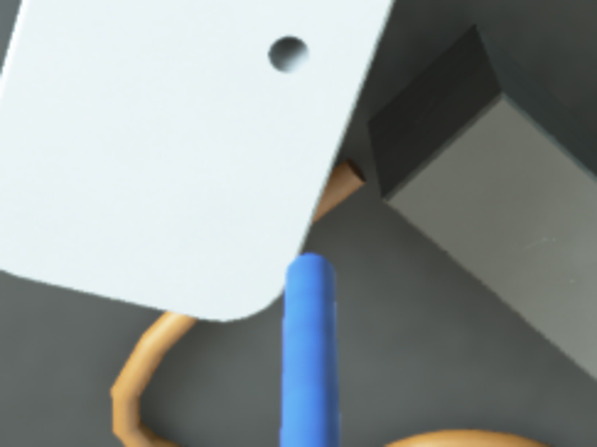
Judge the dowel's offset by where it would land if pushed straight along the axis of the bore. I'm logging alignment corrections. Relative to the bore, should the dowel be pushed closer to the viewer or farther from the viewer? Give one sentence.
It should be pushed closer to the viewer.
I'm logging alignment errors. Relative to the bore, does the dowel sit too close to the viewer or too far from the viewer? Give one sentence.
It sits too far from the viewer.
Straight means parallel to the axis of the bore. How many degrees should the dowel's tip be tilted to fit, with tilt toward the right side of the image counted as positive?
-3.3°
